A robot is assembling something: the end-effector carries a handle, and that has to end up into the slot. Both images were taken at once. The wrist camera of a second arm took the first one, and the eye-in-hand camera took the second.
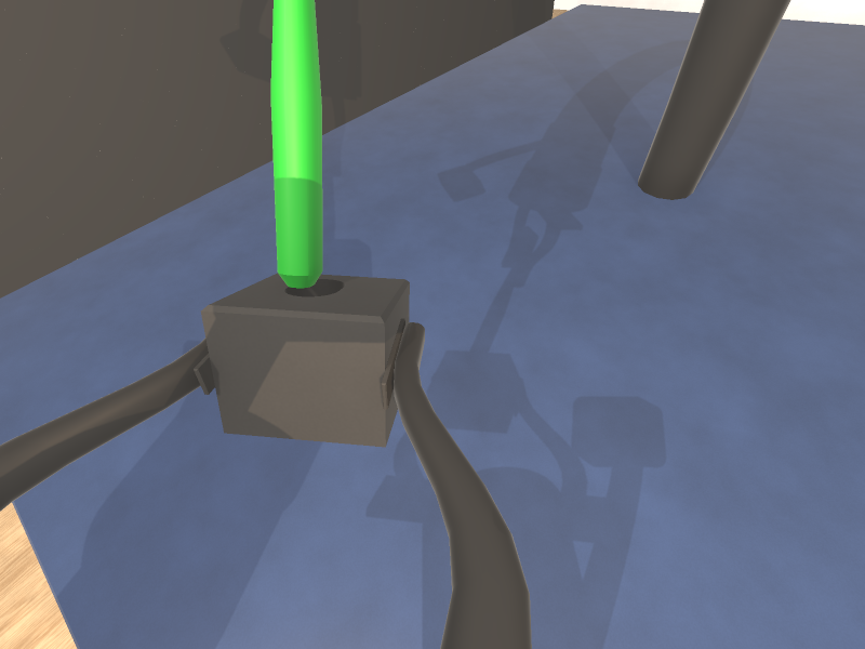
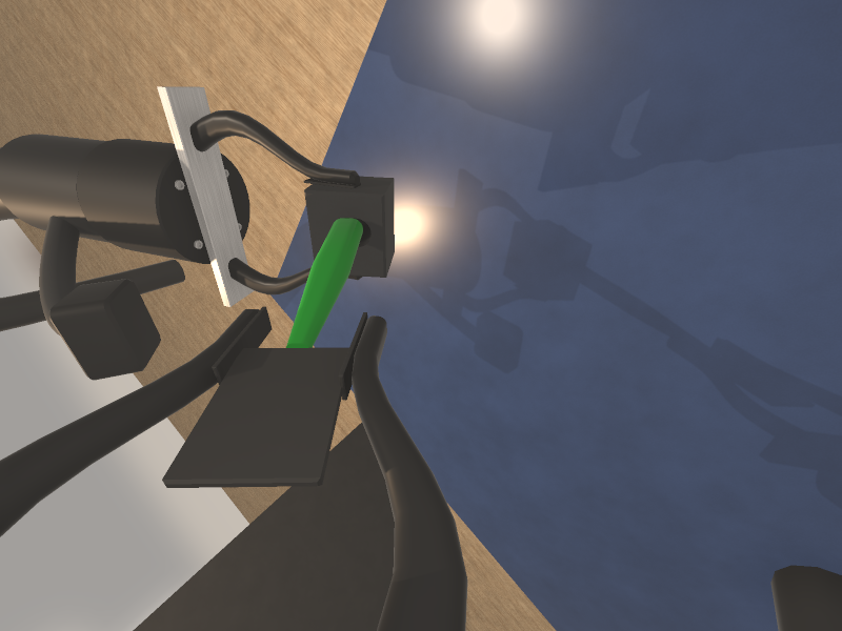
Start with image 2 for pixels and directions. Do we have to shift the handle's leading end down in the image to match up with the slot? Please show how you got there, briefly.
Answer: Leading end at (349, 225), slot at (352, 232)
Gap along the axis ≈ 0.7 mm
Pushed straight in, it lands at (349, 225)
Its miss has a component of 7.7 px up in the image
Scale that way ≈ 1.92 px/mm
Offset = 7.7 / 1.92 = 4.0 mm
Answer: Yes
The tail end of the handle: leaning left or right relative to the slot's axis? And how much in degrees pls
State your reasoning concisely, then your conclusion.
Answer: Leading end at (349, 225)
50 mm back along its center line: (329, 273)
If it were straight, that would be at (319, 268)
The difference has a component of 9.7 px right
At about 2.55 px/mm, that's 9.7 / 2.55 = 3.8 mm
Its tail end leans asin(3.8 / 50) = 4° that way, so its leading end points left
Answer: 4 deg right
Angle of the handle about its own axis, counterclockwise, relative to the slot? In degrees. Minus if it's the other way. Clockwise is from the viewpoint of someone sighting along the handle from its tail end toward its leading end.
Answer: 1
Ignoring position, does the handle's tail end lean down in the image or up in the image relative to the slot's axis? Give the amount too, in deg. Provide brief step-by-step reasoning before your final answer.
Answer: Leading end at (349, 225)
50 mm back along its center line: (329, 273)
If it were straight, that would be at (319, 268)
The difference has a component of 4.4 px down in the image
At about 2.37 px/mm, that's 4.4 / 2.37 = 1.9 mm
Its tail end leans asin(1.9 / 50) = 2° that way, so its leading end points up in the image
Answer: 2 deg down
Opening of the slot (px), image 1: (316, 287)
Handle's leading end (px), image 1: (301, 285)
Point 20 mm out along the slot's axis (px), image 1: (310, 216)
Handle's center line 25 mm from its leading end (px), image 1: (299, 194)
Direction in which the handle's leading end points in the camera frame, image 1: [-0.08, 0.96, 0.28]
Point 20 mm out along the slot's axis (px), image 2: (342, 247)
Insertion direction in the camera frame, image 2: [0.05, -0.53, 0.84]
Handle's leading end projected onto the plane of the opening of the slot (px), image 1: (301, 287)
